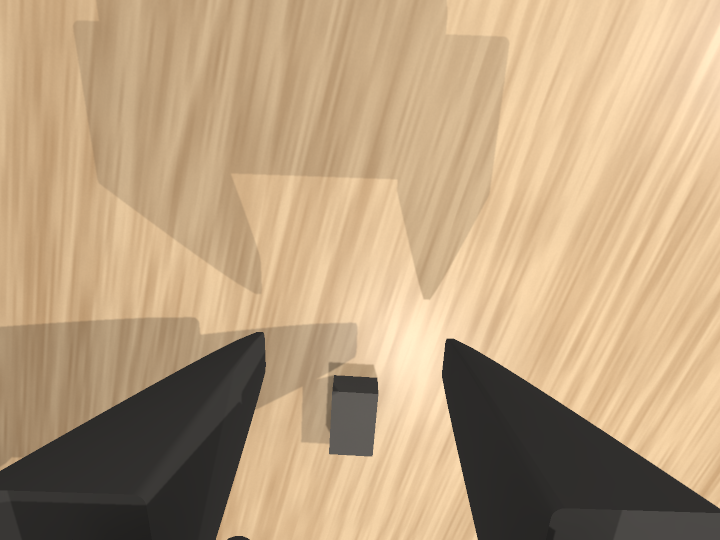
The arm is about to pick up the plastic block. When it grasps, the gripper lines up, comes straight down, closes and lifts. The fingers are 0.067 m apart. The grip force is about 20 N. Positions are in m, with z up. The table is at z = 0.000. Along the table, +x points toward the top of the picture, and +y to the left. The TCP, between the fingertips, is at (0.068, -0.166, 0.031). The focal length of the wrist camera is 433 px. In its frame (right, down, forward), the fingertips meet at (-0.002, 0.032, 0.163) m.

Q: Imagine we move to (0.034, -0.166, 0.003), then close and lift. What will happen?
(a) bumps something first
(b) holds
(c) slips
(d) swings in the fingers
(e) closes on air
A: b

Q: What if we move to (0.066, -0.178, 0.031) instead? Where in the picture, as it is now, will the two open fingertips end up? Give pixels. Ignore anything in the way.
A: (296, 355) and (474, 361)

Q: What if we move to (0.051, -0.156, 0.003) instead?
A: (258, 354) and (407, 359)

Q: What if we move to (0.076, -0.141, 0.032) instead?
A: (193, 332) and (376, 338)

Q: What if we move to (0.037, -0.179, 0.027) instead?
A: (303, 413) and (468, 419)

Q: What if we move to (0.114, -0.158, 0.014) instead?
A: (243, 220) and (420, 226)

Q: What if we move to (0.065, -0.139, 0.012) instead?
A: (209, 334) and (369, 339)

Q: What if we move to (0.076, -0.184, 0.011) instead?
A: (317, 309) and (480, 314)
